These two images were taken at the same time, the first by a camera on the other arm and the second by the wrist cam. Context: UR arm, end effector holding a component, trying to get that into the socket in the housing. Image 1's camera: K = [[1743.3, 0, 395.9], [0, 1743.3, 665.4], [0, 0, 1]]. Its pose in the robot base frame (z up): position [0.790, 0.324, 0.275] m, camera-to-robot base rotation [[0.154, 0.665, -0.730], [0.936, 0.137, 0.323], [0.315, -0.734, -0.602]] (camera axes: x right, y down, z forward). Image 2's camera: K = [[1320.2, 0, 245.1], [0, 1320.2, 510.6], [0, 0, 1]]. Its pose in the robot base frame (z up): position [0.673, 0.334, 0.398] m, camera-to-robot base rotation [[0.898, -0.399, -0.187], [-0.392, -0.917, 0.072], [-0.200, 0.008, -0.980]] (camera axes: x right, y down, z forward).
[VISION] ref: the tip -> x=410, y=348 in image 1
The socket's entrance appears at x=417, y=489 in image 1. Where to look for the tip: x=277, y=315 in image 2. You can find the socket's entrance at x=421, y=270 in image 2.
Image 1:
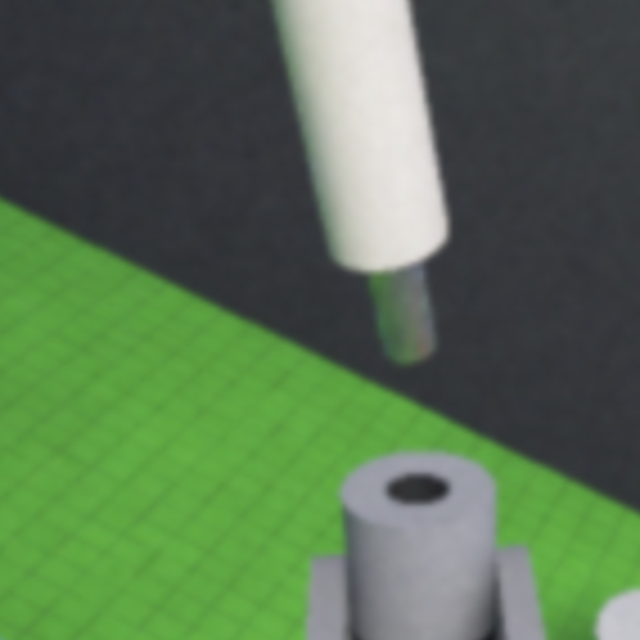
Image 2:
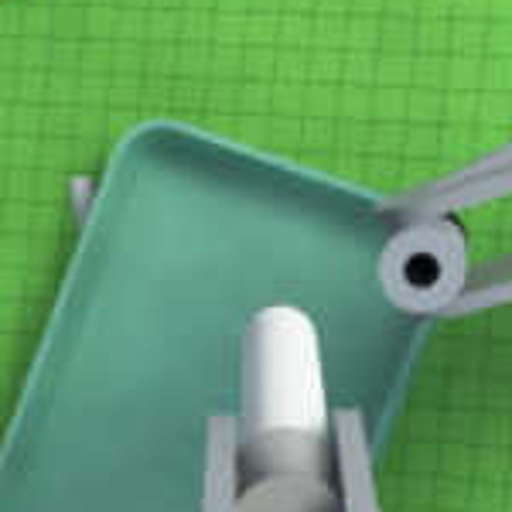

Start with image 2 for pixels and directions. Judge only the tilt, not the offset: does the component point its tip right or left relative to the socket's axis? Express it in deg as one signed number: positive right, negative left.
-9
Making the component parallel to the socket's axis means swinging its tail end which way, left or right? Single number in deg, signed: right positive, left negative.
-9
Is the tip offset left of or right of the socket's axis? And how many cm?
Left, 2.15 cm
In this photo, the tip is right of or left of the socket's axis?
Left
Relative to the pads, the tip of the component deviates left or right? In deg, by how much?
0°
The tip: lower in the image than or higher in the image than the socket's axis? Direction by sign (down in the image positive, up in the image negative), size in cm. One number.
0.72
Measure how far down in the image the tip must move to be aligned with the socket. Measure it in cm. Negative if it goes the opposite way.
-0.72
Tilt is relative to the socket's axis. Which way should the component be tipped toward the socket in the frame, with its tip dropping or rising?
dropping
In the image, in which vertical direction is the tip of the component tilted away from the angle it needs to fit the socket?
Up
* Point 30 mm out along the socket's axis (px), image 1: x=405, y=134
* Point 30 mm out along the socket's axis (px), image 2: x=411, y=316
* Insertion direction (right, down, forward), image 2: [0.17, -0.36, 0.92]
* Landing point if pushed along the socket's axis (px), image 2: x=279, y=312
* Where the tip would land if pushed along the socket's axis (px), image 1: x=411, y=369
